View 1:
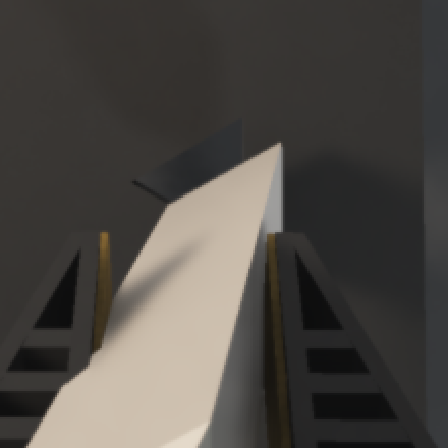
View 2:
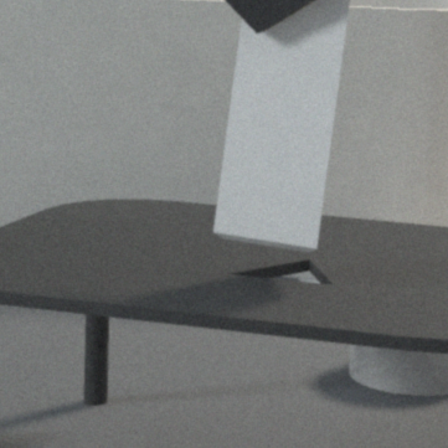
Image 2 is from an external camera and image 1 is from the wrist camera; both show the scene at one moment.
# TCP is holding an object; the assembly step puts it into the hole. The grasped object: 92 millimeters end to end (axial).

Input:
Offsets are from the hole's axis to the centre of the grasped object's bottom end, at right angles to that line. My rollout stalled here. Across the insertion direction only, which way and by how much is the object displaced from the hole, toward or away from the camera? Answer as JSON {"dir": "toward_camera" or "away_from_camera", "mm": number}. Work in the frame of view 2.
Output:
{"dir": "toward_camera", "mm": 4.6}

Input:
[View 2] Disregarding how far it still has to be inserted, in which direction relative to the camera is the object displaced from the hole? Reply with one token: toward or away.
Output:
toward

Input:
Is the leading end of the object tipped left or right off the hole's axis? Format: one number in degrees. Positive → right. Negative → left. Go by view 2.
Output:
-6

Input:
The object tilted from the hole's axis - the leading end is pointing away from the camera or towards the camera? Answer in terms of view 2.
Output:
Towards

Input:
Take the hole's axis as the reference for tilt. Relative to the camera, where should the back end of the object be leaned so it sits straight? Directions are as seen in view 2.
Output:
Toward the camera

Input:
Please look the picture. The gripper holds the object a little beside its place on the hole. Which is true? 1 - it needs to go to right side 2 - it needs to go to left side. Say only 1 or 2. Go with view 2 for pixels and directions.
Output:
1

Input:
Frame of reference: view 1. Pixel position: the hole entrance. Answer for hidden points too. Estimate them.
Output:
(205, 182)

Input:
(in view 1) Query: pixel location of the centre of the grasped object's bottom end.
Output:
(244, 206)

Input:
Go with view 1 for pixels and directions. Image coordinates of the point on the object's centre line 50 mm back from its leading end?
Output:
(202, 335)

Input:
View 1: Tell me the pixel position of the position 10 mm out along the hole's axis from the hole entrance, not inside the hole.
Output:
(206, 204)

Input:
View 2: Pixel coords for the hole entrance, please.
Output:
(290, 272)

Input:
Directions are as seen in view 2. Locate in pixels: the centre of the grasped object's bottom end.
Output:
(273, 243)

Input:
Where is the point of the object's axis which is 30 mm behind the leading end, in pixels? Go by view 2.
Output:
(296, 70)

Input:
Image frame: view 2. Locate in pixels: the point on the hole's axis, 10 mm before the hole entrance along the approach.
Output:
(292, 216)

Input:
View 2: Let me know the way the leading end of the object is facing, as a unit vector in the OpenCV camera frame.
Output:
[-0.13, 0.99, 0.01]

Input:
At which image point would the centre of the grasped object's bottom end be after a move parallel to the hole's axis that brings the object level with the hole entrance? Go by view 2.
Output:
(272, 278)

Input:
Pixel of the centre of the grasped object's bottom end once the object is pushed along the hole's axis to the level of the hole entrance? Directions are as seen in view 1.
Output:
(242, 193)

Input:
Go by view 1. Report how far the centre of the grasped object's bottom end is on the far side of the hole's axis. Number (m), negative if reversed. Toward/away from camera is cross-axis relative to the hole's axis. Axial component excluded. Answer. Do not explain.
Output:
0.0021

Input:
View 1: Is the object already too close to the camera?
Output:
No
